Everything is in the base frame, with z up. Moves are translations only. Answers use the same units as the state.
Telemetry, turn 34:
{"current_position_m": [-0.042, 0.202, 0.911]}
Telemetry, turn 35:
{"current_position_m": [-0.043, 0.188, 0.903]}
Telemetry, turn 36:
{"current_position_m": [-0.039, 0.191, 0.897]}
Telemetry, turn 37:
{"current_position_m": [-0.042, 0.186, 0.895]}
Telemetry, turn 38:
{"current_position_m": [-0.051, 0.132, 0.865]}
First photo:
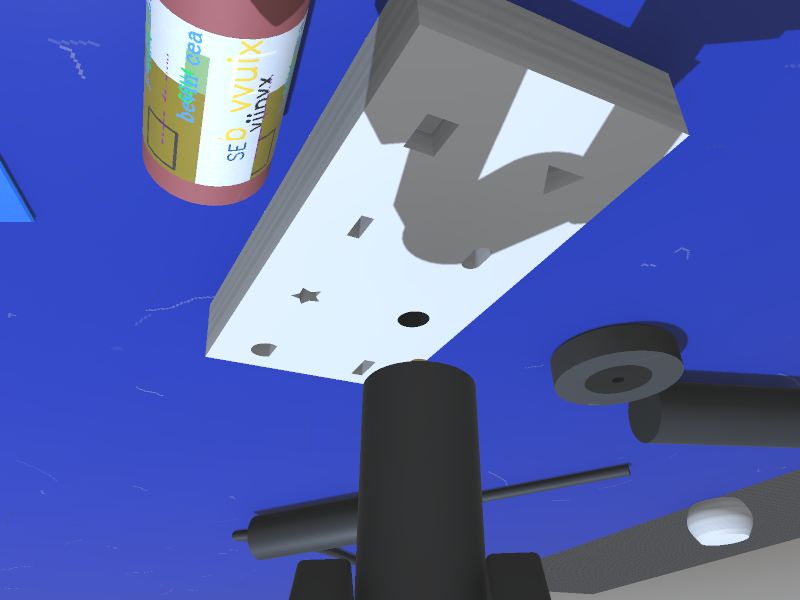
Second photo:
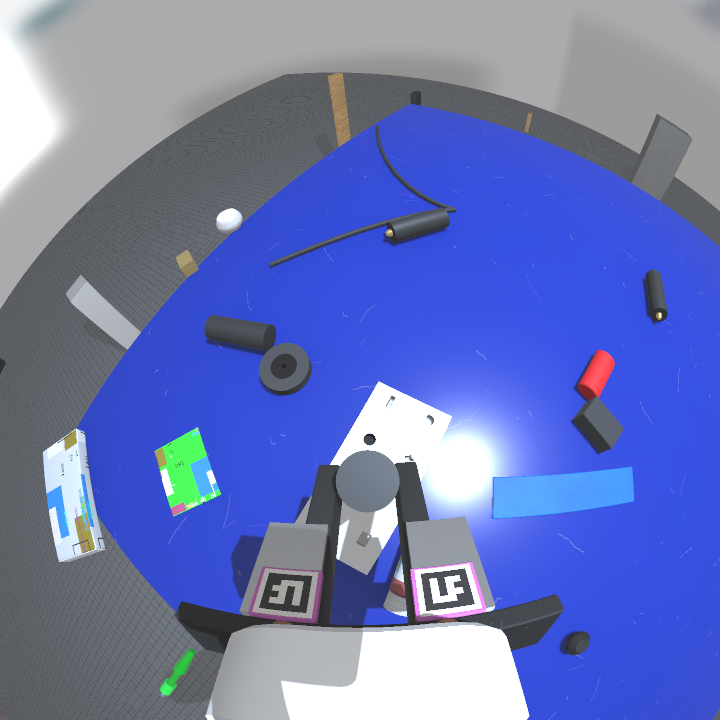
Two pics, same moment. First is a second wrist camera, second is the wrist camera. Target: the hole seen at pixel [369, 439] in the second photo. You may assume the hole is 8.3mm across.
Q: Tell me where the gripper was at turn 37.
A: [-0.042, 0.186, 0.895]
